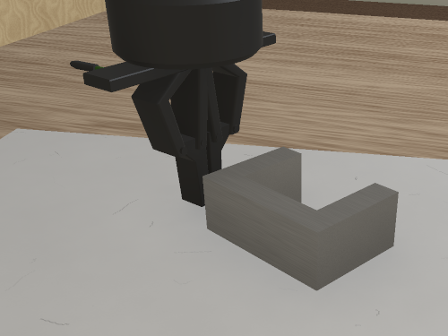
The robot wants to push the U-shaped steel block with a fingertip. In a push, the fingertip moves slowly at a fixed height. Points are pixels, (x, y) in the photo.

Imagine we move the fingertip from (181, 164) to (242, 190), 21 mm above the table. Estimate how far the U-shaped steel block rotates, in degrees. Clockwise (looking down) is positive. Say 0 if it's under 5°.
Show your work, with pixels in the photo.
In the photo, it goes mostly right.
The center of mass is at (288, 215). Projected to the push's height, it's at (288, 209).
The push's line passes through the center of mass.
Pushing right, through the center of mass, slides it with almost no turn.
Answer: 0
